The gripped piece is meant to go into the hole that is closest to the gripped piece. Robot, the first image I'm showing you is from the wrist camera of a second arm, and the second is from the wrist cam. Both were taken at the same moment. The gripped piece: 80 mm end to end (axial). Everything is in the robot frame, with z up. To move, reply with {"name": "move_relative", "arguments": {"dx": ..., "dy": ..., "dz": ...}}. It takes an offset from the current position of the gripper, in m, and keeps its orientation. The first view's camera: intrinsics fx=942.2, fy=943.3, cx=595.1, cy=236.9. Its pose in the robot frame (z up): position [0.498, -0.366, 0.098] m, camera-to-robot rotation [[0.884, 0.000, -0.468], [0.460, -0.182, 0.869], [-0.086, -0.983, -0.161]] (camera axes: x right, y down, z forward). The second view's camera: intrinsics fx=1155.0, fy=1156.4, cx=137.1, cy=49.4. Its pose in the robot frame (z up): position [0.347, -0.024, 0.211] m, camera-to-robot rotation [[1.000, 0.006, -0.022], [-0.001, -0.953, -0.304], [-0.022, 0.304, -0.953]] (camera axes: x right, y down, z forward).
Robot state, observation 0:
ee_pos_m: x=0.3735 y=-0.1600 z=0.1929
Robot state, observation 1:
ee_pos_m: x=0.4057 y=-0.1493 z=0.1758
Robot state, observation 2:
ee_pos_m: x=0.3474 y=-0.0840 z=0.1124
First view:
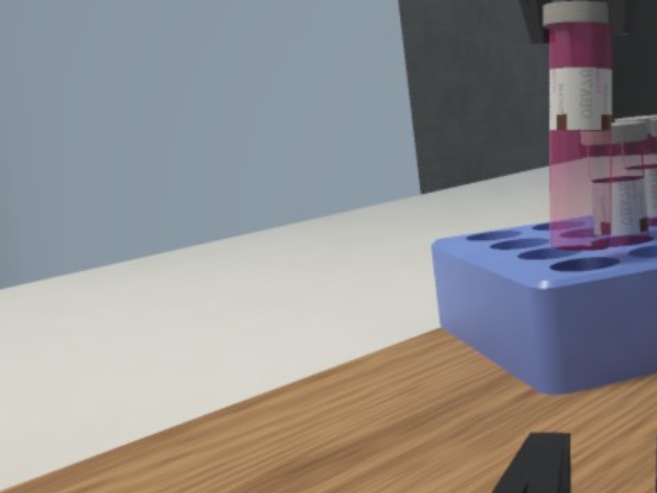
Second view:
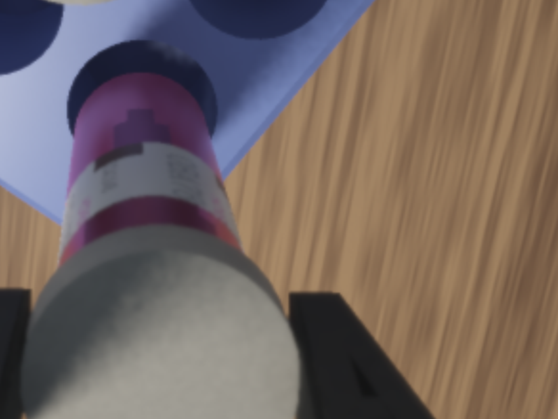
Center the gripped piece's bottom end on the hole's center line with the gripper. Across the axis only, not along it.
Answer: {"name": "move_relative", "arguments": {"dx": 0.0001, "dy": 0.0017, "dz": 0.0000}}

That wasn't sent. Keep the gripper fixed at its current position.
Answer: {"name": "move_relative", "arguments": {"dx": 0.0000, "dy": 0.0000, "dz": 0.0000}}

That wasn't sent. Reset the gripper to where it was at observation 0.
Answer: {"name": "move_relative", "arguments": {"dx": 0.0261, "dy": -0.0760, "dz": 0.0805}}
